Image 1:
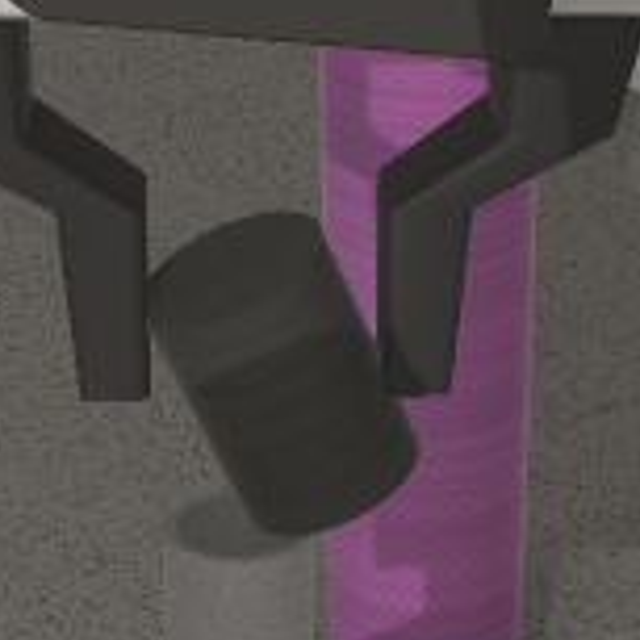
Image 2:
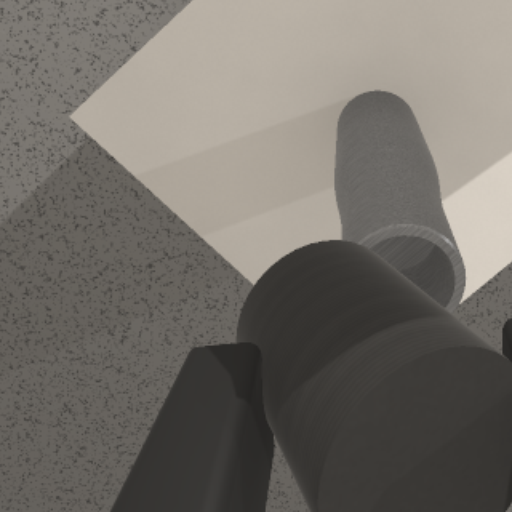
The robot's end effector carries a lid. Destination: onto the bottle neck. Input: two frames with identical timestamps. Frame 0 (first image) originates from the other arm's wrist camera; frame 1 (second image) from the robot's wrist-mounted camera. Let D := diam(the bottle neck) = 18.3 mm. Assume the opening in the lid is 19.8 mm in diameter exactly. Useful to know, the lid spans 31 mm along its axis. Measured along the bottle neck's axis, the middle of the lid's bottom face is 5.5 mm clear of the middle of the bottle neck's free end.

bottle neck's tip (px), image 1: (237, 525)
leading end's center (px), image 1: (332, 476)
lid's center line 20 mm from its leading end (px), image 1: (267, 344)
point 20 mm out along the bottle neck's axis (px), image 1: (233, 378)
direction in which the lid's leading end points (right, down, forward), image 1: [0.36, 0.77, 0.52]
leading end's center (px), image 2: (322, 322)
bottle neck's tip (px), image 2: (403, 283)
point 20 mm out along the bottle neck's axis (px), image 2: (418, 369)
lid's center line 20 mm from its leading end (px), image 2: (385, 401)
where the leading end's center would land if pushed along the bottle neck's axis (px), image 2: (323, 300)
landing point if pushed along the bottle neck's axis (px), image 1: (332, 515)

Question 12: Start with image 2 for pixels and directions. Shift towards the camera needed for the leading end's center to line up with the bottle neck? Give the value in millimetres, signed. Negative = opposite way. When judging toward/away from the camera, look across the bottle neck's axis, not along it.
1.9

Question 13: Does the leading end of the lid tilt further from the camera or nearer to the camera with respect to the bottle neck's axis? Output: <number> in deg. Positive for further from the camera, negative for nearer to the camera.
4

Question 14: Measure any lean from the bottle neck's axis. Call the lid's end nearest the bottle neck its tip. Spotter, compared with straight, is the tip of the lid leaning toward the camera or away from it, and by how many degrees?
Away from the camera, 4°

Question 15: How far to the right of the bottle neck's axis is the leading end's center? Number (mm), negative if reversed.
-11.6

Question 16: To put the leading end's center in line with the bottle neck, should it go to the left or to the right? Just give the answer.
right

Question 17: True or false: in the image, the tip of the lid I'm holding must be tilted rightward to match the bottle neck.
True

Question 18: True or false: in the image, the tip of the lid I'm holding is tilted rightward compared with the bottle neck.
False
